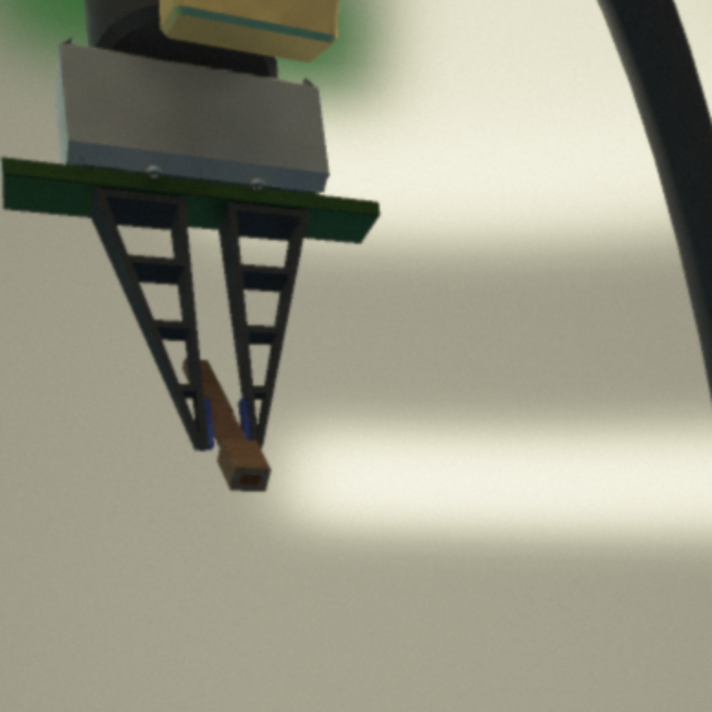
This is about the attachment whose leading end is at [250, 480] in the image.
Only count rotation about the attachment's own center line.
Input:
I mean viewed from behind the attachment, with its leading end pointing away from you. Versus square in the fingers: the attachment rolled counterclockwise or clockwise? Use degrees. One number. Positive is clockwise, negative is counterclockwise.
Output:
-5
